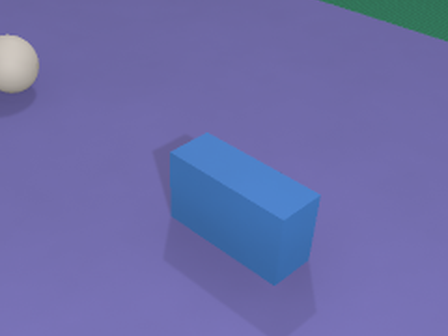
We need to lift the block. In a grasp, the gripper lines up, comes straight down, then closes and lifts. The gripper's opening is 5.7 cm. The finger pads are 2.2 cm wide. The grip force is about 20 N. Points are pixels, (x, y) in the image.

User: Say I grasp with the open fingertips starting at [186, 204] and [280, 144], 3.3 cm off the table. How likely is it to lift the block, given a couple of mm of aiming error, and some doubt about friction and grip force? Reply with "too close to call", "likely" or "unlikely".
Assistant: too close to call
